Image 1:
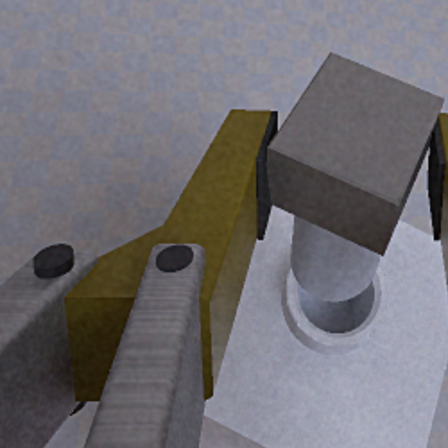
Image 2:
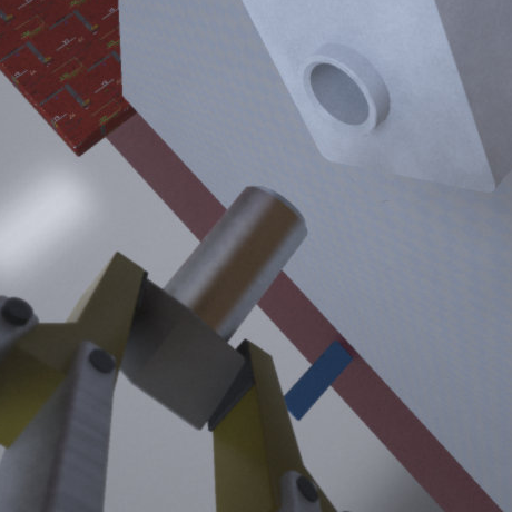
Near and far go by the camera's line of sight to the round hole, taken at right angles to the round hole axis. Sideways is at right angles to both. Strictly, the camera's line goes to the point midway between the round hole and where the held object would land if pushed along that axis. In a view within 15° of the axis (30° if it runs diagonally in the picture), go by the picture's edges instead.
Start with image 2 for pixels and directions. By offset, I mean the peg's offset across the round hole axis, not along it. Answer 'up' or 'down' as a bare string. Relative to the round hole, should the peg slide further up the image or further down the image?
up

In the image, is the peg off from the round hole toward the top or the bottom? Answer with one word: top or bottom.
bottom

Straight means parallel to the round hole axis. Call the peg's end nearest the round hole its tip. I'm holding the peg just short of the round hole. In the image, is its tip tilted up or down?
Up

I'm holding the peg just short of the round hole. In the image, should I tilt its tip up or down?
Down

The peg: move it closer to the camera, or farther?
Farther
